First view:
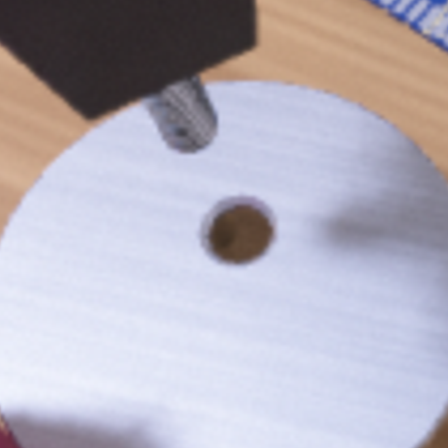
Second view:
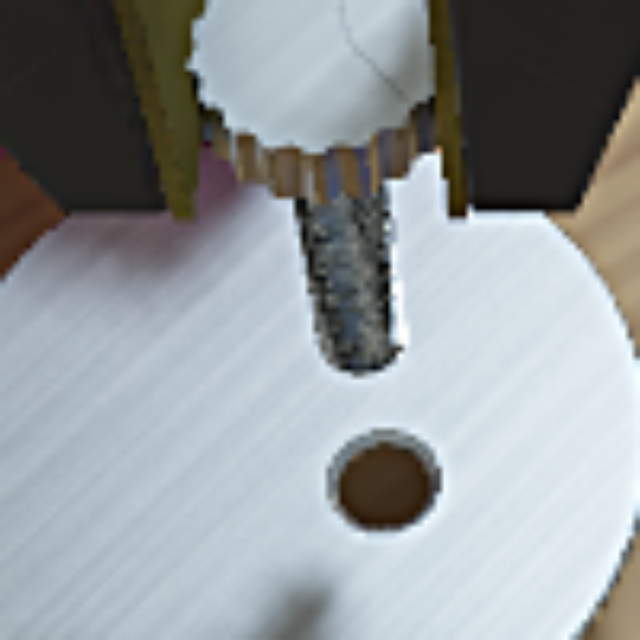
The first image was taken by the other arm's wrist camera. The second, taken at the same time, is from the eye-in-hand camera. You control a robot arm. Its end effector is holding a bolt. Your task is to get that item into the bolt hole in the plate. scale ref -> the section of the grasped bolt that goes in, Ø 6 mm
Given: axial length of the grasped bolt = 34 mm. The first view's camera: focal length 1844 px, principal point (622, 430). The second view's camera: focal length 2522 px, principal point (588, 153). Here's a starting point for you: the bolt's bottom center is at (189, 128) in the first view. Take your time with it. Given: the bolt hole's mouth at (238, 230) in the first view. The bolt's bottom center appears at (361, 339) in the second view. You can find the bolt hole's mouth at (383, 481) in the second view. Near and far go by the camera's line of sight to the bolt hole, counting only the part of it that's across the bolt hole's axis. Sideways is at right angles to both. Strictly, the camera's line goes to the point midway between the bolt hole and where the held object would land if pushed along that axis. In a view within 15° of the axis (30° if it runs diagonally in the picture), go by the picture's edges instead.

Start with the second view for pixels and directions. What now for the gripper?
It's lined up and straight, so push it straight in.
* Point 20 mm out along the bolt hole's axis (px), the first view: (195, 143)
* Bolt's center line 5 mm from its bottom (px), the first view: (176, 102)
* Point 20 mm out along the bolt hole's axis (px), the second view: (364, 356)
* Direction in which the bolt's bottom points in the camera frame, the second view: [-0.01, 0.54, 0.84]
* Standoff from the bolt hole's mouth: 22.8 mm
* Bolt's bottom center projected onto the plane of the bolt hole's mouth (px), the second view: (384, 483)
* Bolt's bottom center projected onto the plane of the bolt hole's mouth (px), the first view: (240, 229)
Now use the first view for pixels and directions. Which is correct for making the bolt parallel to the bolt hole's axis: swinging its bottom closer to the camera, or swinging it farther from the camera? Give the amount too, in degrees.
0°
